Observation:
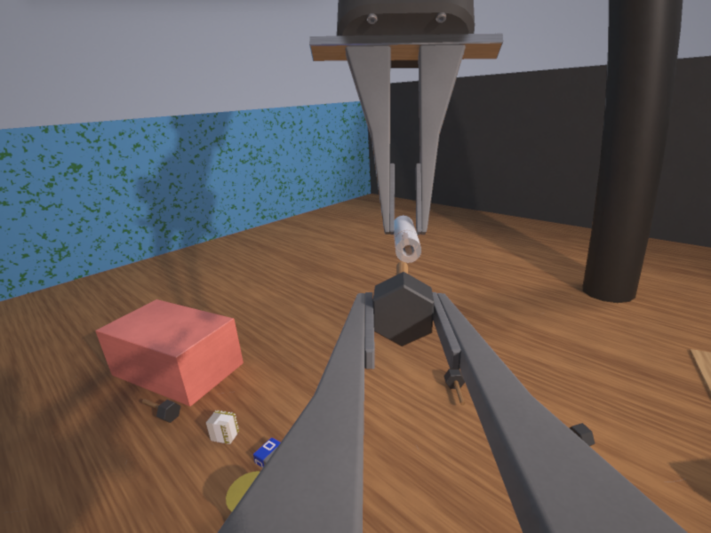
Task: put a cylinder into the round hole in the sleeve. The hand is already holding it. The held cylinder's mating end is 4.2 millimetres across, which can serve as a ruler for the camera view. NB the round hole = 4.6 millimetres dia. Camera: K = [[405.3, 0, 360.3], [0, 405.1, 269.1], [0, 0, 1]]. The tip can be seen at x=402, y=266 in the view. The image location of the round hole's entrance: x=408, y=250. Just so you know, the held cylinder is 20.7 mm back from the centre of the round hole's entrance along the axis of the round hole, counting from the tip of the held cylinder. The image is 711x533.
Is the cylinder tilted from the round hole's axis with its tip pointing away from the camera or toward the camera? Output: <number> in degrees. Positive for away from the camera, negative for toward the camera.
-1
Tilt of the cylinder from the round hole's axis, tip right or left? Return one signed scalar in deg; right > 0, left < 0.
3
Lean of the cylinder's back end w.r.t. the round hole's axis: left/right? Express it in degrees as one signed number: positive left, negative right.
3
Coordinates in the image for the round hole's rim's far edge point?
x=409, y=255
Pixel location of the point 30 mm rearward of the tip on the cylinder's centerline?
x=402, y=301
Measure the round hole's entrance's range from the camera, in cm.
16.9 cm
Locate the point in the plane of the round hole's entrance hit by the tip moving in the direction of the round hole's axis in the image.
x=399, y=250
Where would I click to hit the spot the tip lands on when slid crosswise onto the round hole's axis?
x=412, y=267
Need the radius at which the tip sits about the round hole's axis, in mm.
3.6 mm
